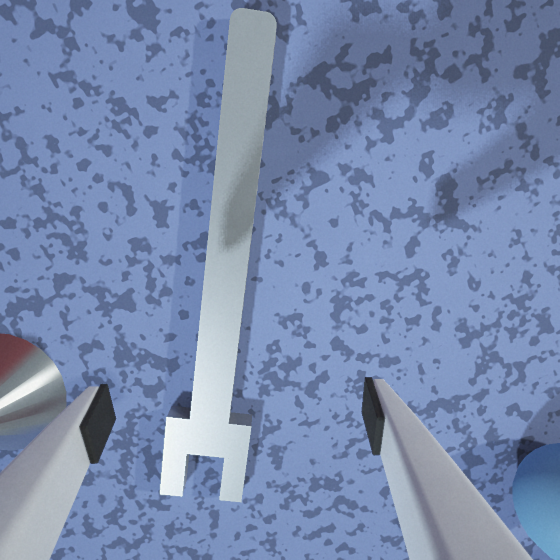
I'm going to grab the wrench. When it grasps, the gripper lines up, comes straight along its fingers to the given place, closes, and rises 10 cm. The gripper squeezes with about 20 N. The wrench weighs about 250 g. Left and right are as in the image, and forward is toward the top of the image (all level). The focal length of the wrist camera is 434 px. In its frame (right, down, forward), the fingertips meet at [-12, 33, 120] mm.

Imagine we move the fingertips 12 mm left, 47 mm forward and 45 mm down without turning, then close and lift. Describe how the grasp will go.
The fingers miss it, and close on air.
